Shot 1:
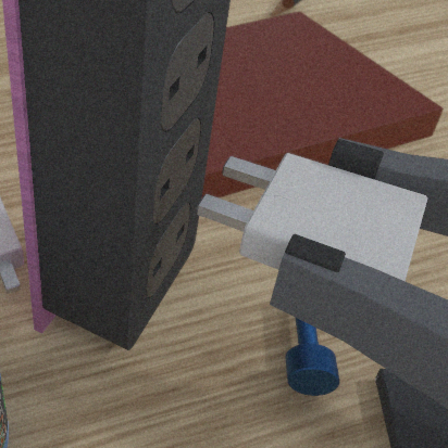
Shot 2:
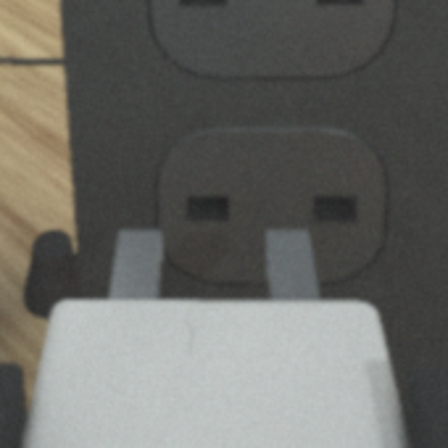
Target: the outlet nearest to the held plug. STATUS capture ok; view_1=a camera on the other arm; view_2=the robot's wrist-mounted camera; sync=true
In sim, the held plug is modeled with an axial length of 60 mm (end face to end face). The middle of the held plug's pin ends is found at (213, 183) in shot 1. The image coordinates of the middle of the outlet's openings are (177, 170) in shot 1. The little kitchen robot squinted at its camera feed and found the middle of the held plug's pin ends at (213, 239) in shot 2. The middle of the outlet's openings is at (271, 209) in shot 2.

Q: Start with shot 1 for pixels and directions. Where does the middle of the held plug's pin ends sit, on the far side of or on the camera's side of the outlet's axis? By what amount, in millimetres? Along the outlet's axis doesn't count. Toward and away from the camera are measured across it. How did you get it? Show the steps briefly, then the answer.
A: Shot 1: tip at (213, 183), outlet at (177, 170)
Shot 2: tip at (213, 239), outlet at (271, 209)
Let g be the gap along the axis, d the offset away from shot 1's camera, and s the offset downward in shot 1
s ≈ 0.2 mm
In shot 1 it looks 12.2 mm out along the axis: 0.96 g + 0.26 d = 12.2
In shot 2 it looks -9.1 mm across the axis (right is positive): 0.69 d - 0.73 s = -9.1
Solving: g = 16.2 mm, d = -13.0 mm
=> Camera's side, 13.0 mm
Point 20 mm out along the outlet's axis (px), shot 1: (231, 189)
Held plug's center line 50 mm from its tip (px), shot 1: (374, 239)
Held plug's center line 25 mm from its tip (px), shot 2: (214, 399)
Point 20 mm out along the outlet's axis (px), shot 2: (281, 307)
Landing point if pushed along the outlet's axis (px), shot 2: (213, 166)
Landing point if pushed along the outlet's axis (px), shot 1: (167, 168)
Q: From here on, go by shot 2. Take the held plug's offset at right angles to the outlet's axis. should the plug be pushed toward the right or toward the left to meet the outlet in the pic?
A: toward the right
